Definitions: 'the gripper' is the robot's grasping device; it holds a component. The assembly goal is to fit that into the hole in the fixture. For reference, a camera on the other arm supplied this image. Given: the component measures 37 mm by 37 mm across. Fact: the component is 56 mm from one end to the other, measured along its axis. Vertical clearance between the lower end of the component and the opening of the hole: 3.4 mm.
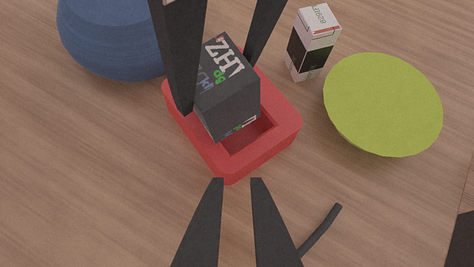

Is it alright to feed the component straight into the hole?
Not yet. Swing the component's top 7 degrees right and 6 degrees farther from the camera, pivoting on its tip. Roll it 4 degrees counterclockwise, as seen from its top. Shift the component 0.9 cm right and 0.4 cm closer to the camera. Then guide it straight in.
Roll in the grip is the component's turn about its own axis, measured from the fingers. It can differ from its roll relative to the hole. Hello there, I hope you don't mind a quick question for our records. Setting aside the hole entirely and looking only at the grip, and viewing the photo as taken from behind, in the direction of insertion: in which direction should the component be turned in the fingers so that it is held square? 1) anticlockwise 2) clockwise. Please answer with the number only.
1
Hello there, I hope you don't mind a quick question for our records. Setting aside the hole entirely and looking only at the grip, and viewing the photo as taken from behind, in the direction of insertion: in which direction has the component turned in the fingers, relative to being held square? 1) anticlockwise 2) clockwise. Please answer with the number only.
2
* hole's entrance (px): [236, 118]
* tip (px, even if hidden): [224, 110]
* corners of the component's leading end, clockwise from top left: [191, 104], [232, 79], [259, 116], [216, 143]
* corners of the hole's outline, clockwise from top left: [198, 111], [242, 85], [275, 124], [230, 154]
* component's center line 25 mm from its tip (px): [220, 94]
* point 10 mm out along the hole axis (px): [237, 111]
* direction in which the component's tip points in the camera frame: [0.07, 0.33, 0.94]
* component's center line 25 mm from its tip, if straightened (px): [225, 91]
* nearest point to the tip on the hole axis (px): [236, 115]
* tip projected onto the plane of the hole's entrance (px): [224, 112]
